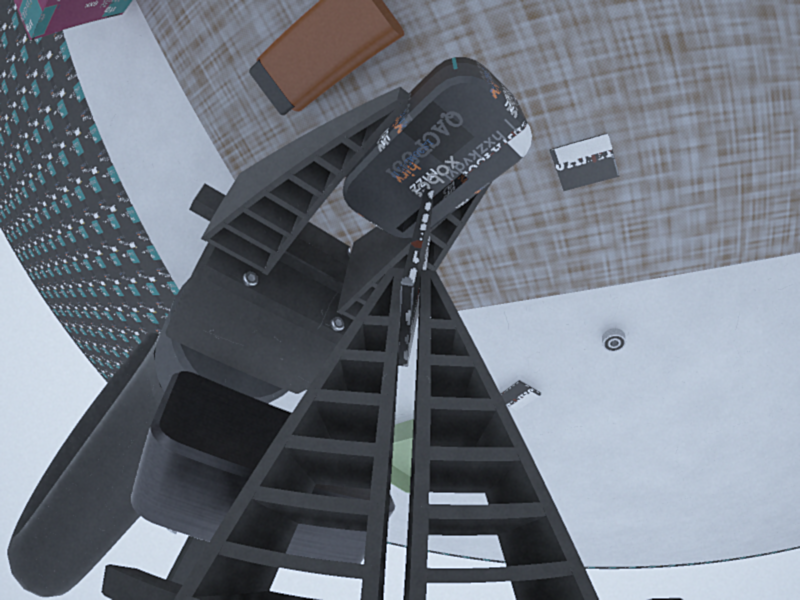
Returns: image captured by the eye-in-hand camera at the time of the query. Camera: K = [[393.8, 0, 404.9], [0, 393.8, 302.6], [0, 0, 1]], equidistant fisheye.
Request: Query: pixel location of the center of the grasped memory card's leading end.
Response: [425, 230]

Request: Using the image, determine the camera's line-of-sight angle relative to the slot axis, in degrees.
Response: 37°

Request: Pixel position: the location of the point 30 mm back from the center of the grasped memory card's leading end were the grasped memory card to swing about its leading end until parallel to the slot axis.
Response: [423, 333]

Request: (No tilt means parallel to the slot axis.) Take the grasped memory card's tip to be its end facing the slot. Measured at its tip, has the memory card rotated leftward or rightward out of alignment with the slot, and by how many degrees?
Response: Rightward, 6°

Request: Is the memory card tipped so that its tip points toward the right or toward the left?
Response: Its tip points toward the right.

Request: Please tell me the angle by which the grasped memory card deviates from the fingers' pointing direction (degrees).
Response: 8°

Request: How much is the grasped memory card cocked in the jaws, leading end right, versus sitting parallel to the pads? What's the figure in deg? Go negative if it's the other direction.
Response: +6

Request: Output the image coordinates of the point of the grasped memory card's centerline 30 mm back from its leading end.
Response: [406, 322]

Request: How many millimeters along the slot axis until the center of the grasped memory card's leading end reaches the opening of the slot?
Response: 6.8 mm

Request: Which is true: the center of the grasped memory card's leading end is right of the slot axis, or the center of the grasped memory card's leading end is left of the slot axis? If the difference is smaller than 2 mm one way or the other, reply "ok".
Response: ok

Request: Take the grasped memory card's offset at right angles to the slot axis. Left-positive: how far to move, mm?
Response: -1.0 mm

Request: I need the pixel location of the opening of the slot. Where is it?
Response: [430, 204]

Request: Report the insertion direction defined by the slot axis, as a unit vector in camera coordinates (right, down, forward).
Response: [0.05, -0.78, 0.62]

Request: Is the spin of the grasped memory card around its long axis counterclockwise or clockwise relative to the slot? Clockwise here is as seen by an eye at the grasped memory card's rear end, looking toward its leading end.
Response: Counterclockwise

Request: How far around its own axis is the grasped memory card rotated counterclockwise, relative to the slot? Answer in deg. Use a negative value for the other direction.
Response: +40

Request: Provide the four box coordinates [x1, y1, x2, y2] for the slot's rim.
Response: [395, 172, 469, 233]

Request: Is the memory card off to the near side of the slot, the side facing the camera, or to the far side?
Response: far

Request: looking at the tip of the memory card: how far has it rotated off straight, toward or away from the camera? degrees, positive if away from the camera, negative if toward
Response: +6°

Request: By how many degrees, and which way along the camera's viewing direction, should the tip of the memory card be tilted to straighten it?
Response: 6° toward the camera

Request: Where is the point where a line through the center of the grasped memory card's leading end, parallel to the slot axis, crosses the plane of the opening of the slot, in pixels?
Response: [426, 213]
